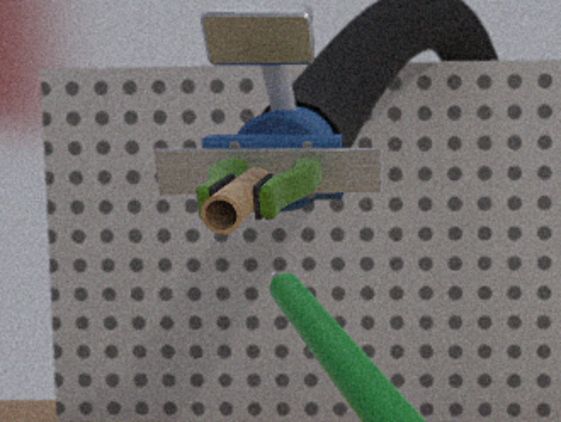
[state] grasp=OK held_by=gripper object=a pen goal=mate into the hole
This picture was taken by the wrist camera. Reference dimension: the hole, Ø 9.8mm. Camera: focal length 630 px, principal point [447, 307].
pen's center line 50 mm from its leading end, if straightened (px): [241, 337]
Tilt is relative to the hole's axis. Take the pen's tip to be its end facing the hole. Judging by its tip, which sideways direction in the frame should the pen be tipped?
Right
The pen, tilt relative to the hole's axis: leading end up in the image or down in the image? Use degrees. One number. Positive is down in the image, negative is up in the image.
-2
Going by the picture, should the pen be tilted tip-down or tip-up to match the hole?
tip-down
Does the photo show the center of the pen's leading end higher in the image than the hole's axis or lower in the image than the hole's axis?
lower
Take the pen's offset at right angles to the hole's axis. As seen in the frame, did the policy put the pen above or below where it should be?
Below
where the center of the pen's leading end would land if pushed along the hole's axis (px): [282, 256]
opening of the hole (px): [221, 214]
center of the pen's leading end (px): [273, 273]
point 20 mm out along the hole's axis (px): [205, 228]
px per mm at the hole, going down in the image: 3.1
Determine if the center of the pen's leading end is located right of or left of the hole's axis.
right
